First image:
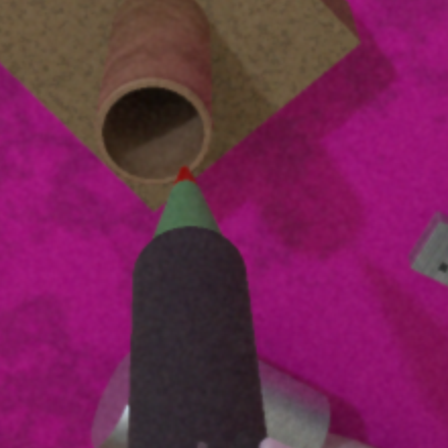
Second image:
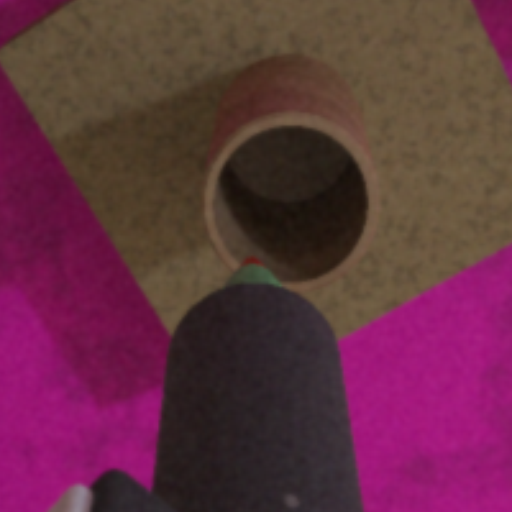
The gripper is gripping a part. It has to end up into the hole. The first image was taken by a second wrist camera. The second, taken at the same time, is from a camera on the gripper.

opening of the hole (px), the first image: (153, 133)
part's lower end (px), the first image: (184, 170)
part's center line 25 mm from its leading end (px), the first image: (189, 263)
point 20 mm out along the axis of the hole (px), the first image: (147, 203)
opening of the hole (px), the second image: (290, 206)
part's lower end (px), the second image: (251, 263)
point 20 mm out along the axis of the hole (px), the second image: (291, 258)
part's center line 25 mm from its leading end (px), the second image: (253, 353)
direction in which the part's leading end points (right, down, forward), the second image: [0.00, -0.52, 0.86]
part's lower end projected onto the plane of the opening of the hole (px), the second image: (252, 247)
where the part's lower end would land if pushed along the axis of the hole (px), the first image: (185, 150)

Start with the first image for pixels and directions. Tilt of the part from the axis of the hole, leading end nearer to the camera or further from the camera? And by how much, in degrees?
further, 1.7°

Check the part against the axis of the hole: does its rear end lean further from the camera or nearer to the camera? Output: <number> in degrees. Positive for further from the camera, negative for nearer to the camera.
-1.7

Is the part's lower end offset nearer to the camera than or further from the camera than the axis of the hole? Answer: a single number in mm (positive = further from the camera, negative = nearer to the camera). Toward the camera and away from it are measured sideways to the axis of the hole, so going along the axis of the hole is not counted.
2.5

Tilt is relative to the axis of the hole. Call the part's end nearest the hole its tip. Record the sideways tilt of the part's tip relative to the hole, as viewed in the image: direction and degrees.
Left, 1.9°

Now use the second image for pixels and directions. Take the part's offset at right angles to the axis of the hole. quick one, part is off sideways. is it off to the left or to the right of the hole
to the left

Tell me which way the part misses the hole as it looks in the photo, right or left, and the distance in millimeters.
Left, 3.7 millimeters
